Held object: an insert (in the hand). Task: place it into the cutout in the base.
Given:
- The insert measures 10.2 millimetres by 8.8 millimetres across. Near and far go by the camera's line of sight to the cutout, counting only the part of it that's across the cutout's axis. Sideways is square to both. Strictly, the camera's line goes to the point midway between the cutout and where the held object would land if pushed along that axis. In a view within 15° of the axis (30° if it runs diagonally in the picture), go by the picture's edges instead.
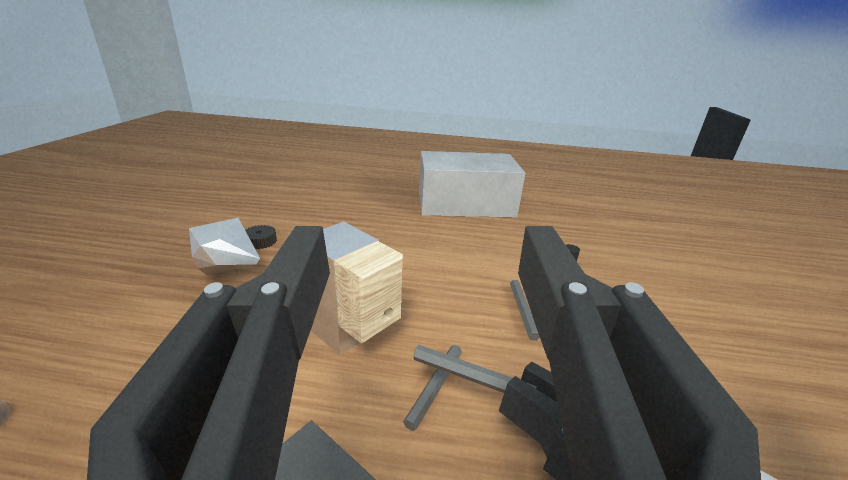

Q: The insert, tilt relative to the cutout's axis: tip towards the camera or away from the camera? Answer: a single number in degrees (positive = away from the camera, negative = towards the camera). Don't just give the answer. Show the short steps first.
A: If it were straight, the insert would be seen about 63° from end-on
It's seen about 77° from end-on
Its rear end leans 77 - 63 = 14° away from the camera, so its tip points towards the camera
Answer: -14
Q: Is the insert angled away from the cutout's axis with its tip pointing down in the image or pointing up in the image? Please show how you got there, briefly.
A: Tip at [416, 352]
50 mm back along its center line: [491, 379]
If it were straight, that would be at [479, 397]
The difference has a component of 21.6 px up in the image
At about 1.73 px/mm, that's 21.6 / 1.73 = 12.5 mm
Its rear end leans asin(12.5 / 50) = 14° that way, so its tip points down in the image
Answer: Down
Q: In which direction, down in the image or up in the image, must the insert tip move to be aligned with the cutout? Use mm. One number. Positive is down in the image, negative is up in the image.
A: -9.6
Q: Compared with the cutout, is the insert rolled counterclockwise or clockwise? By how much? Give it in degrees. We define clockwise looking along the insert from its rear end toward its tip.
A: Hard to tell from this view: probably between 19° clockwise and 10° counterclockwise. A closer look or another angle would help.
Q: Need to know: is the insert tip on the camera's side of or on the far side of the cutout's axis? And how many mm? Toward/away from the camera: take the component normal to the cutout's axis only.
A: 6.8 mm to the camera's side
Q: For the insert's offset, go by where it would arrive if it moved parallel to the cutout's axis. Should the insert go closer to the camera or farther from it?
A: Farther
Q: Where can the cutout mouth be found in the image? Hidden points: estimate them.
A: [387, 314]
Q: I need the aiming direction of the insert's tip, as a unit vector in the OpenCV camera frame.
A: [-0.92, -0.25, 0.29]
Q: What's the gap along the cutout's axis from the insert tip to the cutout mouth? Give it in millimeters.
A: 39.1 mm
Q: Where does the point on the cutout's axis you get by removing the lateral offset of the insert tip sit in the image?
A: [428, 342]
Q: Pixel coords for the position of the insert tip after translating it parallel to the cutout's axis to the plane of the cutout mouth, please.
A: [375, 323]
